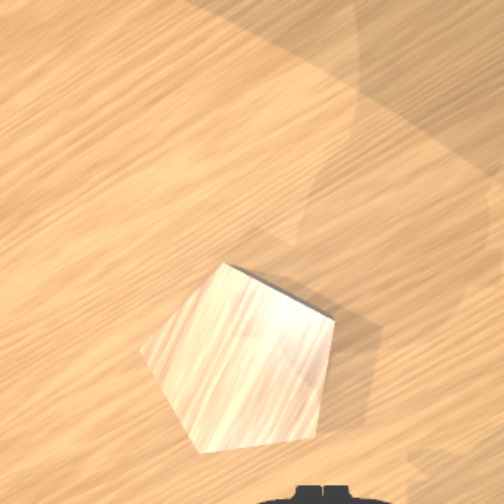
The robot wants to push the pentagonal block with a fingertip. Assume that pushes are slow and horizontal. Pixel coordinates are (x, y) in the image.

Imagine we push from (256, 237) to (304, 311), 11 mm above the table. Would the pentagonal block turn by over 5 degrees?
Yes.

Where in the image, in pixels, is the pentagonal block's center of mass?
(250, 359)
